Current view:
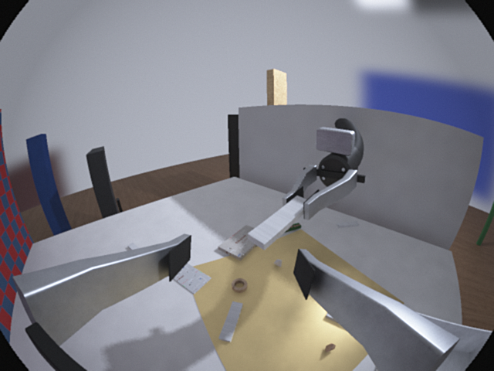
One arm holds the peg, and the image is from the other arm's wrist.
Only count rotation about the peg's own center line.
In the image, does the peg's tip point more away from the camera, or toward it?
toward
